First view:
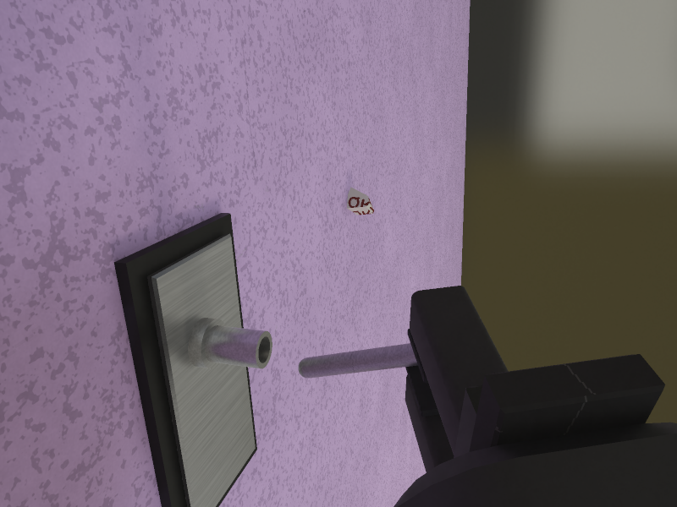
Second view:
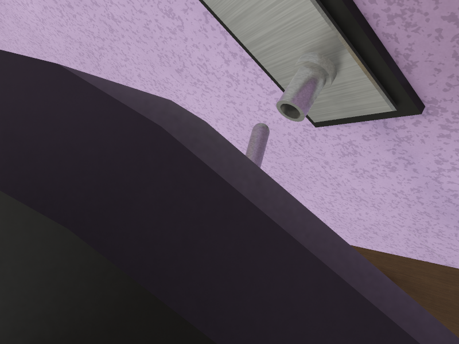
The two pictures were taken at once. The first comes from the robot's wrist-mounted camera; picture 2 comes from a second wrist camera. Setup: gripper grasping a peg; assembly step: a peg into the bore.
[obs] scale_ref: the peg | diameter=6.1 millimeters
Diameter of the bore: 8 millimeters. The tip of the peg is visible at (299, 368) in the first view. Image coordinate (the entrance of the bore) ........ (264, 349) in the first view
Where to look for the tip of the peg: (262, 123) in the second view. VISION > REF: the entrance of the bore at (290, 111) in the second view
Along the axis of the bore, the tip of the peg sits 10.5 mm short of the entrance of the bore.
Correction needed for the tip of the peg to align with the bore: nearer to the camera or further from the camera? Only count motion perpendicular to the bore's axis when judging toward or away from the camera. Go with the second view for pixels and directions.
further

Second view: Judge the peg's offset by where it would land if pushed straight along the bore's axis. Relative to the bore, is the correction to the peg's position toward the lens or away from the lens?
Away from the lens

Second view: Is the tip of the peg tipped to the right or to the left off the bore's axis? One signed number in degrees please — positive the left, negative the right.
+17

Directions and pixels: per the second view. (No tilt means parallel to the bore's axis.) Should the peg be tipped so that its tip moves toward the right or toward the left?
Its tip should move toward the right.

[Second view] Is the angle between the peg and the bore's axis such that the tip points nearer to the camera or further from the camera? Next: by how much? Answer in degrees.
nearer, 5°

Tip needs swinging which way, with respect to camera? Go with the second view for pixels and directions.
Away from the camera.

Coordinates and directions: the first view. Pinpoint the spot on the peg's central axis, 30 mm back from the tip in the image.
(392, 357)

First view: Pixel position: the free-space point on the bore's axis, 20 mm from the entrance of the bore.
(327, 357)

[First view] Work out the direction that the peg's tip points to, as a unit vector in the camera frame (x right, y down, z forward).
[-0.88, 0.21, 0.43]

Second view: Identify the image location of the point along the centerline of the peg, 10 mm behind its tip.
(255, 150)

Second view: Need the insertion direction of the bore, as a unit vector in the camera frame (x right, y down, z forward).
[0.52, -0.81, 0.27]

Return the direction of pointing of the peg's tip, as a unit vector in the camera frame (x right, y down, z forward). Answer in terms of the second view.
[0.26, -0.95, 0.19]

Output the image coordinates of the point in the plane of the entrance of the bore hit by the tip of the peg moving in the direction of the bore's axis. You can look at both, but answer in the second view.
(277, 100)

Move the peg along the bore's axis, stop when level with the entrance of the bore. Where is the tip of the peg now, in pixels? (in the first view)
(267, 364)
